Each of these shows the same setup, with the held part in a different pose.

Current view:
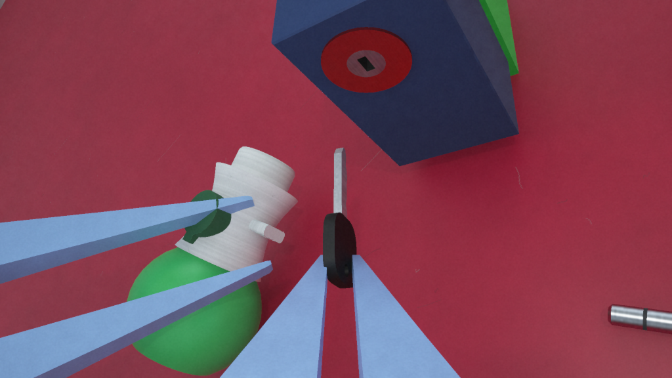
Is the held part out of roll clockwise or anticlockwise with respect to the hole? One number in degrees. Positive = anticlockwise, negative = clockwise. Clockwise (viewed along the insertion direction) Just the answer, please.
-14
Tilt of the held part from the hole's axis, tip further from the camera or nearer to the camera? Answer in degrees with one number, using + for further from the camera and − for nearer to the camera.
-3
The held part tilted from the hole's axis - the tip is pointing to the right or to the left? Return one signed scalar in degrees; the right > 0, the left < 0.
-2
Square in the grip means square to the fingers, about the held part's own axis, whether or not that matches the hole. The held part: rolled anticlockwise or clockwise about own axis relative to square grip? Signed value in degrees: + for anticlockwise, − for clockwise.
+19
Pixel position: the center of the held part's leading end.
(340, 149)

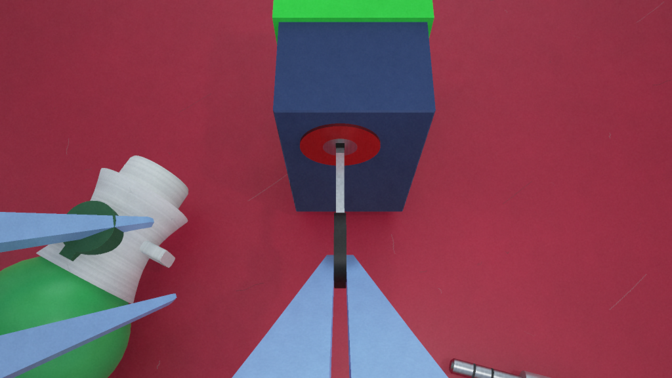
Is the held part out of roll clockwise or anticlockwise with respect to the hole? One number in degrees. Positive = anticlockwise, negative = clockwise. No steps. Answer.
0
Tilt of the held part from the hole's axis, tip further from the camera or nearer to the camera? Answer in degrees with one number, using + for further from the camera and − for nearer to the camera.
0
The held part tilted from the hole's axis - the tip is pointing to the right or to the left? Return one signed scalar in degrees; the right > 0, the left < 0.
0
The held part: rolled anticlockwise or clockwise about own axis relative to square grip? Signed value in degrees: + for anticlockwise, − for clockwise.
0
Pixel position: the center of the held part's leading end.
(340, 149)

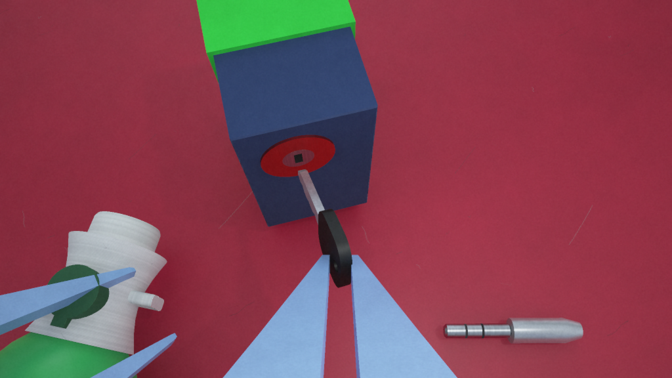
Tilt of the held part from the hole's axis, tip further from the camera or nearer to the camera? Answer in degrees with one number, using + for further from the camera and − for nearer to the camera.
+17
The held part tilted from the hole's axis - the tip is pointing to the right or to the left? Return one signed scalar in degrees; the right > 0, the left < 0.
-6
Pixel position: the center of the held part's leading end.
(301, 171)

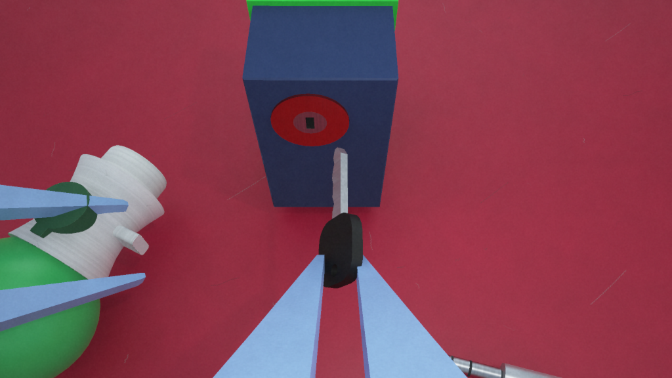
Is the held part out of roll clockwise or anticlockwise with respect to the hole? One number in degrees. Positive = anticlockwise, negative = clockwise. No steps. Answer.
-29
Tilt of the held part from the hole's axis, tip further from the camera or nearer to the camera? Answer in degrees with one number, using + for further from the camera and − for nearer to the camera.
-7
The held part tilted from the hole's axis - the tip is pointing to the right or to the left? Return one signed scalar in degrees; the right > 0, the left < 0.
0
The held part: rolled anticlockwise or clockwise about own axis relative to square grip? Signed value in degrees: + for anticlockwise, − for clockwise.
-29
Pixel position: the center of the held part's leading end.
(339, 149)

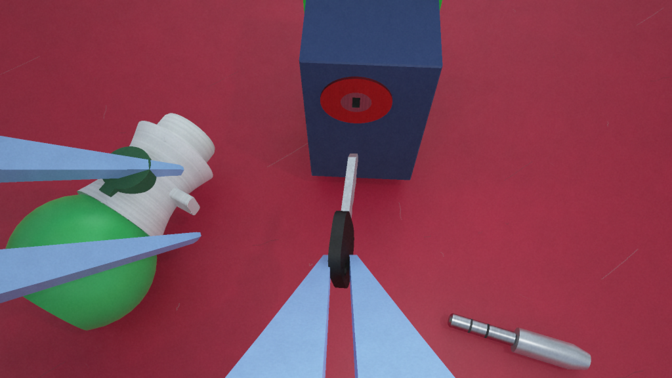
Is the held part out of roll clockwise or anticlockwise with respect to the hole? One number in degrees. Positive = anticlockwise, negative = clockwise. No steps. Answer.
+9
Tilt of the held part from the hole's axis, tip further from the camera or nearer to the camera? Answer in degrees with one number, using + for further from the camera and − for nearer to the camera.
+4
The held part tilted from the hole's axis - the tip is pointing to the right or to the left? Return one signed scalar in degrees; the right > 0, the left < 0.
+4
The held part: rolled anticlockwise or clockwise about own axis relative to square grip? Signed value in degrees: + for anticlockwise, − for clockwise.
+9
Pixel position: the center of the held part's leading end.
(354, 155)

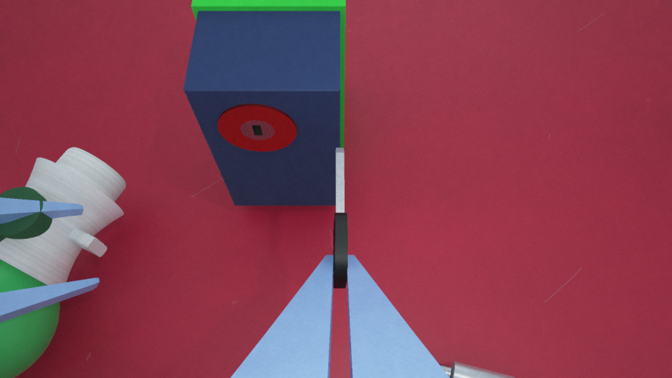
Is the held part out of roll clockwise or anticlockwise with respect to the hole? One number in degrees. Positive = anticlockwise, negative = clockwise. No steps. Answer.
-2
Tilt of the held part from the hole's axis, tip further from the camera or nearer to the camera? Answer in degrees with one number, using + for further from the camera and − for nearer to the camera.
-4
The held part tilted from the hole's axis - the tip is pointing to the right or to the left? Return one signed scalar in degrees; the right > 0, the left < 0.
-1
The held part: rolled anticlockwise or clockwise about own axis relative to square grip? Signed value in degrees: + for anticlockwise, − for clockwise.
-2
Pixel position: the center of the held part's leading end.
(339, 149)

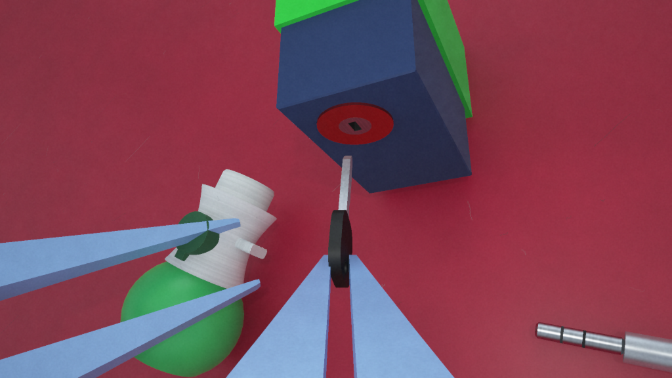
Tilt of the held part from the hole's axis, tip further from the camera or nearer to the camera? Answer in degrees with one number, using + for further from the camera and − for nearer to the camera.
+10
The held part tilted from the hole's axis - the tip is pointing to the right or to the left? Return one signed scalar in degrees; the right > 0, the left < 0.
+4
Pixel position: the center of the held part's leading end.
(348, 157)

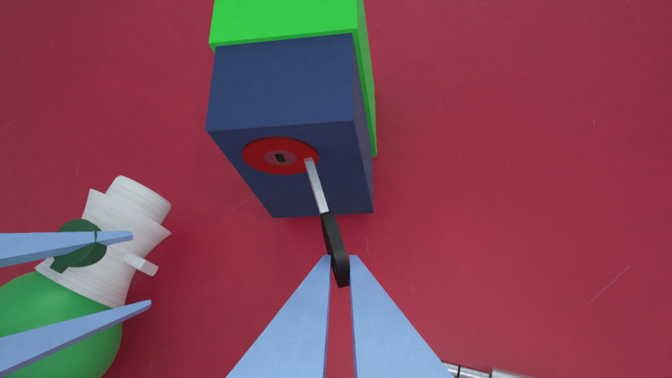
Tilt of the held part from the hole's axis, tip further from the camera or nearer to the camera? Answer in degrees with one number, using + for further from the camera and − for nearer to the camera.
+10
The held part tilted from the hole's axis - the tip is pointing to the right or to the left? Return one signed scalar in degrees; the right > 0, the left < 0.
-15
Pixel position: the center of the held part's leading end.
(308, 159)
